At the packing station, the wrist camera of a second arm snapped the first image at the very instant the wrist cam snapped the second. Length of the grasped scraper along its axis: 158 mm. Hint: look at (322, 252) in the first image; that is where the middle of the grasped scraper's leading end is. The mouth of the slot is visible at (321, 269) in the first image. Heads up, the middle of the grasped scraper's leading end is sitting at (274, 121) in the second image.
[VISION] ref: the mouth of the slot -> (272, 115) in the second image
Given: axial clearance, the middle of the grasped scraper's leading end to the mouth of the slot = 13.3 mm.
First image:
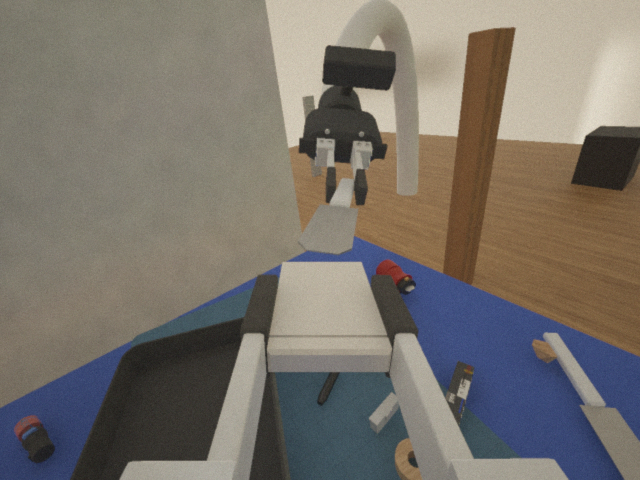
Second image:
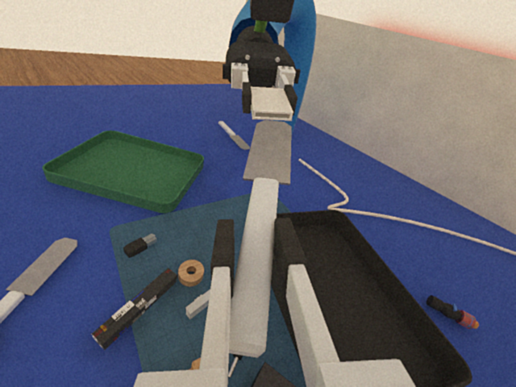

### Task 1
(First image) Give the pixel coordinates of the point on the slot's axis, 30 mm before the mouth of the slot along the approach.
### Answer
(319, 242)
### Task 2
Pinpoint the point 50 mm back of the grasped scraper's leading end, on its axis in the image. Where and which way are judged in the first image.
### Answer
(334, 218)
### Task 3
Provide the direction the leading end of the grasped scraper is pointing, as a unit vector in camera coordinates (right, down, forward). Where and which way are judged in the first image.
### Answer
[-0.19, 0.37, -0.91]
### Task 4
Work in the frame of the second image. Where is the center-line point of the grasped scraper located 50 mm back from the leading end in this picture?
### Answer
(269, 157)
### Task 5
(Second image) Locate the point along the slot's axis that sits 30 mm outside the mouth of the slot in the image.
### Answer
(277, 134)
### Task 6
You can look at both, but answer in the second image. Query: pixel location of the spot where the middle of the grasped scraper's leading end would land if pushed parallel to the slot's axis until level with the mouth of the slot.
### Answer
(272, 113)
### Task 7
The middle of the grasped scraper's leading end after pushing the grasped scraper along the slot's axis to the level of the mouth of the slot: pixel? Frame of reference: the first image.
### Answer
(323, 265)
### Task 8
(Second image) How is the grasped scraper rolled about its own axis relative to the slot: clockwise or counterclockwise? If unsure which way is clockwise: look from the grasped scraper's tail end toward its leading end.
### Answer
Counterclockwise
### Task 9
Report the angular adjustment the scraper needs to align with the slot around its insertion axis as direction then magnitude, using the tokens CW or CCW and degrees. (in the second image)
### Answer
CW 3
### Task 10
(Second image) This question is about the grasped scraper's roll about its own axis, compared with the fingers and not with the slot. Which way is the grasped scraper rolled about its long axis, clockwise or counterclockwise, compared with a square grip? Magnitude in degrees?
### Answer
0 deg
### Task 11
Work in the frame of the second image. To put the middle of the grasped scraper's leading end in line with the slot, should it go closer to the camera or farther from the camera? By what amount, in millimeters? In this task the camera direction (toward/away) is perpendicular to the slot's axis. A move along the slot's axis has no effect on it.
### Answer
Farther, 2 mm
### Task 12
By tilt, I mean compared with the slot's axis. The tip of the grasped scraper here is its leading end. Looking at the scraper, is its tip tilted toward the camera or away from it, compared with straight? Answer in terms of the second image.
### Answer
away
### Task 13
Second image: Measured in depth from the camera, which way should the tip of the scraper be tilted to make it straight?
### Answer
Toward the camera
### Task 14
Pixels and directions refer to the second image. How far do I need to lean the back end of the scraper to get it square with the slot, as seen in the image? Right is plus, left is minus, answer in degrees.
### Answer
11°
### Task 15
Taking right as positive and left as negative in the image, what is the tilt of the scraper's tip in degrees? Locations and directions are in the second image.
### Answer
11°
